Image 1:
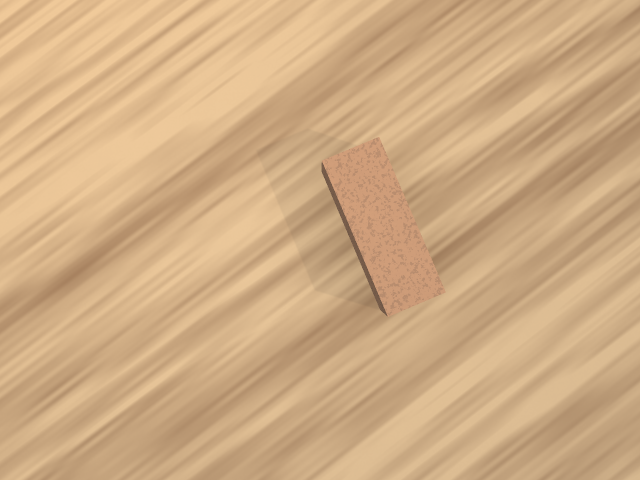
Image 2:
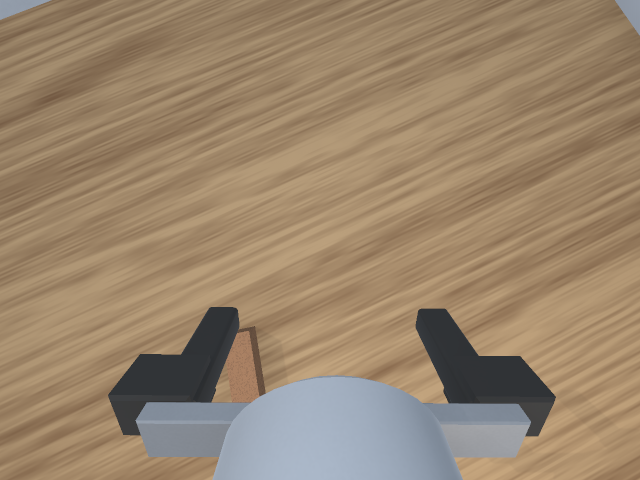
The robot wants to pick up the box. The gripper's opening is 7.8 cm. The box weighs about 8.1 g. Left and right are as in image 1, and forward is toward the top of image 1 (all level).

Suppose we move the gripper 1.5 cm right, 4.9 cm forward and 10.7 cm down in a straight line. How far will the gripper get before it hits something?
All the way
